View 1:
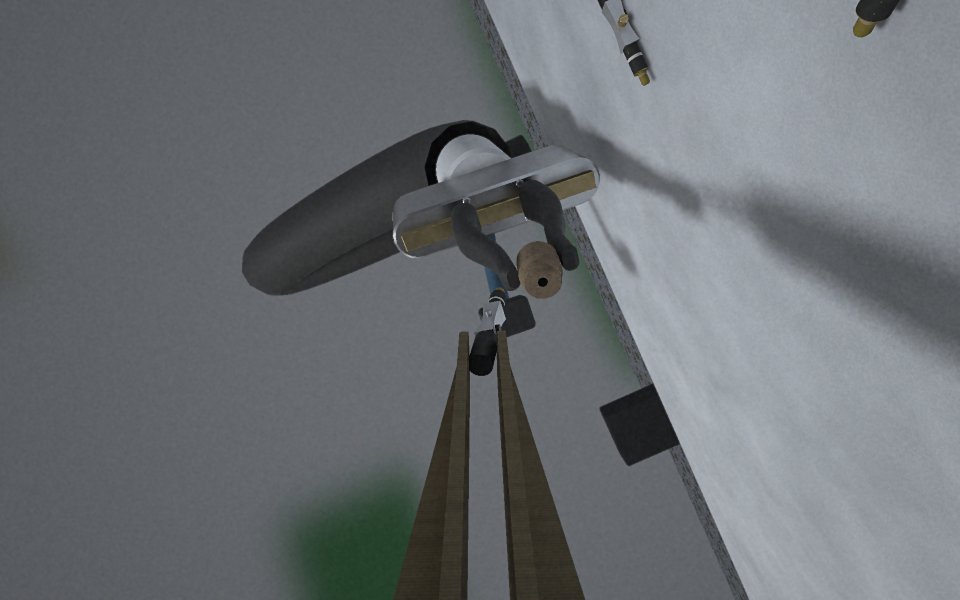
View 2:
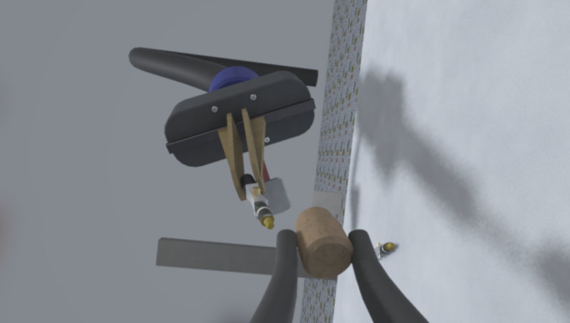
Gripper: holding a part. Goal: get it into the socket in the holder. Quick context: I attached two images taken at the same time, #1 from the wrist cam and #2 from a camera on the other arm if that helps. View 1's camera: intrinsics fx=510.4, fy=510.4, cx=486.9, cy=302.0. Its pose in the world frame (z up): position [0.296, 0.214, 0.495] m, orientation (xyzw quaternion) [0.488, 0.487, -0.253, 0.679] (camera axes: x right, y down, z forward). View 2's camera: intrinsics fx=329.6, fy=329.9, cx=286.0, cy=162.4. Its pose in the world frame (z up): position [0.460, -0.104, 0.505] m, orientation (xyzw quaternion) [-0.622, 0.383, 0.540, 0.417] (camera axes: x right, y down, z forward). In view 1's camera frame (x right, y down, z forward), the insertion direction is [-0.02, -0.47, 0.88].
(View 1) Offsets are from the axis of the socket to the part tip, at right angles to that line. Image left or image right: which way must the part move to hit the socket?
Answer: Image right
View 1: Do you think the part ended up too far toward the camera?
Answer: Yes
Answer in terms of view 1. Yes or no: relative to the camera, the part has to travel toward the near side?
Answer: No
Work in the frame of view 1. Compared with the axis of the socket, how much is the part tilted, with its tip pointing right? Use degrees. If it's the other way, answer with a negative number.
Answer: 9
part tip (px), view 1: [500, 290]
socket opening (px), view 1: [542, 282]
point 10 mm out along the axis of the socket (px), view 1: [545, 293]
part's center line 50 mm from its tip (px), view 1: [481, 360]
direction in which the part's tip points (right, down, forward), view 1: [0.14, -0.47, 0.87]
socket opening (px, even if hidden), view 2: [314, 222]
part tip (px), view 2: [270, 226]
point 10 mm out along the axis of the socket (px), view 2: [308, 210]
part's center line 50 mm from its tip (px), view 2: [247, 182]
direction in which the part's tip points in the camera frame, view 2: [0.31, 0.35, -0.89]
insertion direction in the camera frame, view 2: [0.16, 0.40, -0.90]
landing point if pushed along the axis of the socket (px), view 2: [272, 237]
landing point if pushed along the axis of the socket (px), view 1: [499, 281]
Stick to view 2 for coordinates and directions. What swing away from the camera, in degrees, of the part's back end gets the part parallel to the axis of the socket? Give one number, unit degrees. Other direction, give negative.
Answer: 0
